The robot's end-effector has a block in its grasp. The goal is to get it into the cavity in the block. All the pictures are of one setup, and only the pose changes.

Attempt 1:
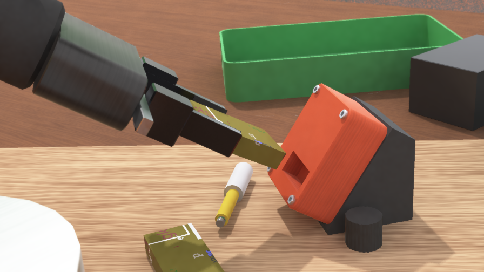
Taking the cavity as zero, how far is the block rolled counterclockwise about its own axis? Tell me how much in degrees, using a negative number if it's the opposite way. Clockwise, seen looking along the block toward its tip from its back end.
-2
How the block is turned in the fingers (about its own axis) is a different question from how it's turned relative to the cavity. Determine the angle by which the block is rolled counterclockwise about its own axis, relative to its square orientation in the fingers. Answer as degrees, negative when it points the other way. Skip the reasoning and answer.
-2
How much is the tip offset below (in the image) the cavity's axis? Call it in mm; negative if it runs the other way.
-6
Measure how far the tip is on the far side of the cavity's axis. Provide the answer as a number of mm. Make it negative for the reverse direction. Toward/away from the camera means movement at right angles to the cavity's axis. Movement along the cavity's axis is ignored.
+9
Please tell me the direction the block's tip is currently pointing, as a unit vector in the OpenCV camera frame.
[0.76, 0.29, 0.58]

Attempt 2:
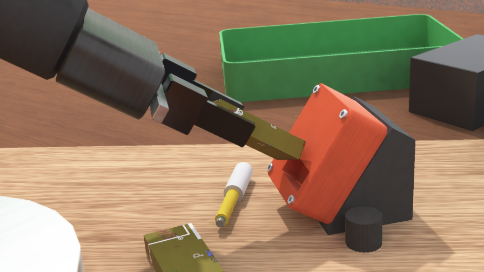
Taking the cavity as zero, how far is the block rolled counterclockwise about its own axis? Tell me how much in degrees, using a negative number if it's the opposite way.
+25
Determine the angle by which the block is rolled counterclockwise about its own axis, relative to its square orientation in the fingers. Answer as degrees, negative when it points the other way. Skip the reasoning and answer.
+25
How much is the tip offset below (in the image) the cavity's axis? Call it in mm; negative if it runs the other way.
-11
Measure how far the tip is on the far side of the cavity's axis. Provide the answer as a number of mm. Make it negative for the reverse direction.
+5
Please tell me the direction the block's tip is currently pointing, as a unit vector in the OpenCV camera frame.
[0.85, 0.41, 0.32]

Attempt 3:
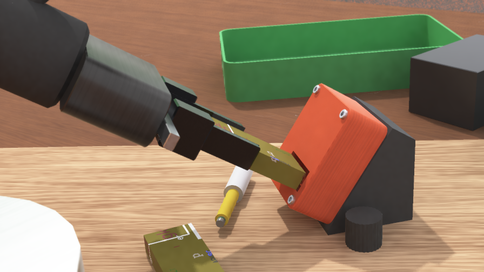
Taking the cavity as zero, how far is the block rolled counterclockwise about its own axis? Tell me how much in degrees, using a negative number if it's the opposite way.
0
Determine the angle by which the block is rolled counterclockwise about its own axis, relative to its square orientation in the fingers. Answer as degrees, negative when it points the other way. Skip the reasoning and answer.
-2
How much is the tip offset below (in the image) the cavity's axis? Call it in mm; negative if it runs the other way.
+1
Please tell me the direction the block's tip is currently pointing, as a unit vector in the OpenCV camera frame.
[0.84, 0.39, 0.38]

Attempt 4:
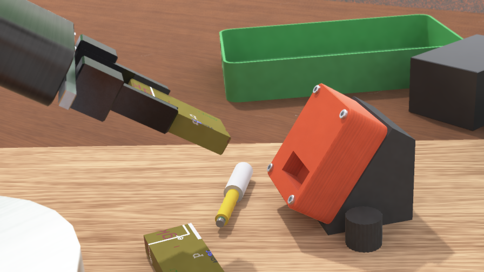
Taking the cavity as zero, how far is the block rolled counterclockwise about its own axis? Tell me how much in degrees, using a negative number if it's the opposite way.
0
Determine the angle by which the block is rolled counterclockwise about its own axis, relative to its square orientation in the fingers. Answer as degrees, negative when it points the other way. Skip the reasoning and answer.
0
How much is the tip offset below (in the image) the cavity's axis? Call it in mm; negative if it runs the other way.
0
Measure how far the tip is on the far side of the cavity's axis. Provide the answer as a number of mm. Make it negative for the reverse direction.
0
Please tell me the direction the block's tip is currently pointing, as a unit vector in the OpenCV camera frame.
[0.84, 0.39, 0.37]

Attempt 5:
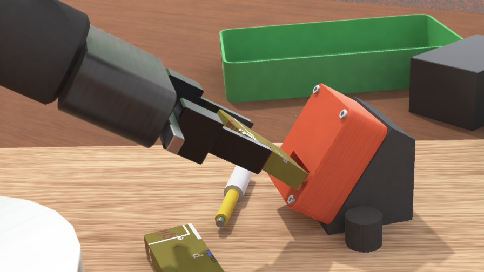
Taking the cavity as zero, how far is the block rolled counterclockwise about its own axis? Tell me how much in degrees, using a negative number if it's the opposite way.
+1
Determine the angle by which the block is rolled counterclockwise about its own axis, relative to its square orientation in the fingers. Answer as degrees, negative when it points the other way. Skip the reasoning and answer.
+3
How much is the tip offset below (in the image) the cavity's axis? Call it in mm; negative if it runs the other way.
+1
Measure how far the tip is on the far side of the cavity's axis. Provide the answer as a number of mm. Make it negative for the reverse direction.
-7
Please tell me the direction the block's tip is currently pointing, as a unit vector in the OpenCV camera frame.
[0.63, 0.40, 0.66]

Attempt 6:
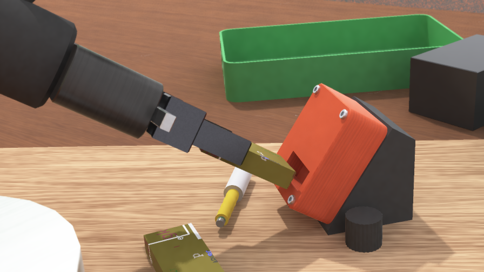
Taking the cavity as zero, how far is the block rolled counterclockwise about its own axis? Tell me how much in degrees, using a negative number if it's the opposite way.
+4
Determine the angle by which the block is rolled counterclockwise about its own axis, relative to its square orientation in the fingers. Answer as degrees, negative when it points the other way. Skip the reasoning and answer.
-9
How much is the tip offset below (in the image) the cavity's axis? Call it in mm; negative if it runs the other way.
+4
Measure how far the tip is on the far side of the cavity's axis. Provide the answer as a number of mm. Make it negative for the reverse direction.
+1
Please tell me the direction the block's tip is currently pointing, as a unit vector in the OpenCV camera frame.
[0.84, 0.39, 0.37]

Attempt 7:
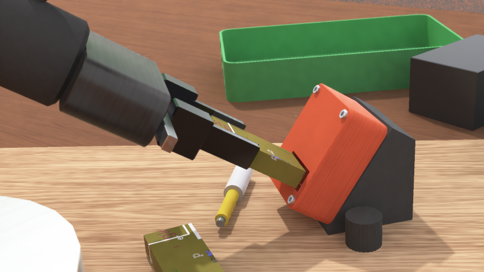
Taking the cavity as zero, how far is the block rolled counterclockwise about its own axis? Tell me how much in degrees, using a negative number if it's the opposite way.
0
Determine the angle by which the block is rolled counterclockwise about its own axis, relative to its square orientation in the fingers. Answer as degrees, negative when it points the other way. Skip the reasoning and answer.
0
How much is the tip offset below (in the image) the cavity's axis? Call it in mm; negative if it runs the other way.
0
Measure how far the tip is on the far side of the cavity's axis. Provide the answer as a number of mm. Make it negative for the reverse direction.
0
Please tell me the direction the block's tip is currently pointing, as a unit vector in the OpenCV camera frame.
[0.84, 0.39, 0.37]
